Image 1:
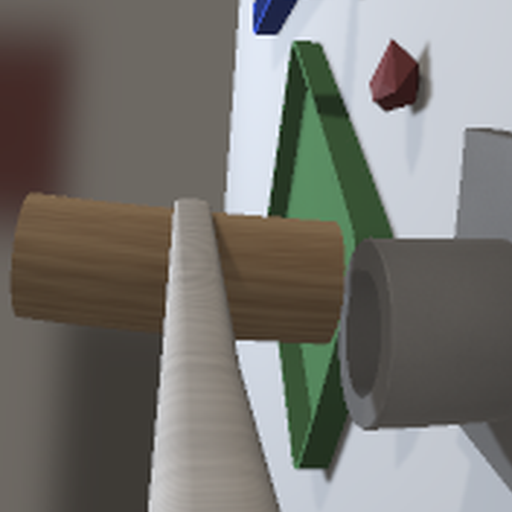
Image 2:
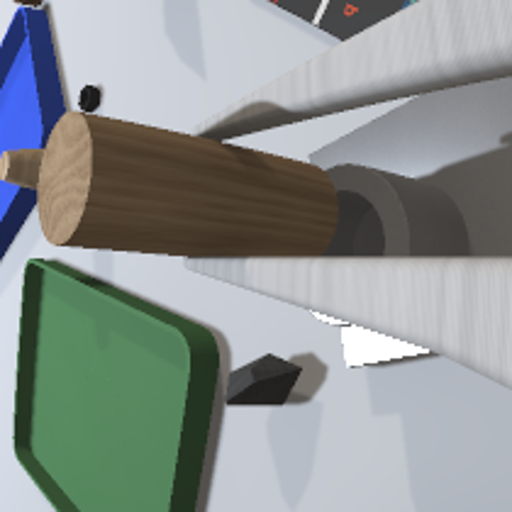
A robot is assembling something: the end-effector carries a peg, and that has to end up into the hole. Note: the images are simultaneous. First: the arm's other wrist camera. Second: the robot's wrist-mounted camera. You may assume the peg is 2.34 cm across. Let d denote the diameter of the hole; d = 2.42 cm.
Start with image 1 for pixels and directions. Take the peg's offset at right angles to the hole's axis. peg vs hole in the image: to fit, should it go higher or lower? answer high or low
low
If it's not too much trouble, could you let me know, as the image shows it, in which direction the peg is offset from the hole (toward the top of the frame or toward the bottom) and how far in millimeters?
Toward the top of the frame, 9.7 mm
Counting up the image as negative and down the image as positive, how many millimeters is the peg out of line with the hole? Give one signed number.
-9.7 mm
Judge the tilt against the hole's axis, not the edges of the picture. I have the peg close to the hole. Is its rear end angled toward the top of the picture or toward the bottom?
Top
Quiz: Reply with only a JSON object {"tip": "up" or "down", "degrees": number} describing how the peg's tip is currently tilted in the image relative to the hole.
{"tip": "down", "degrees": 2.2}
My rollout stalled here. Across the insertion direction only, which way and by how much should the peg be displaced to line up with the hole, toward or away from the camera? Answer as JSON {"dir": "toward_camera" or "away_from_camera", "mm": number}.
{"dir": "toward_camera", "mm": 2.5}
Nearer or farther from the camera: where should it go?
nearer
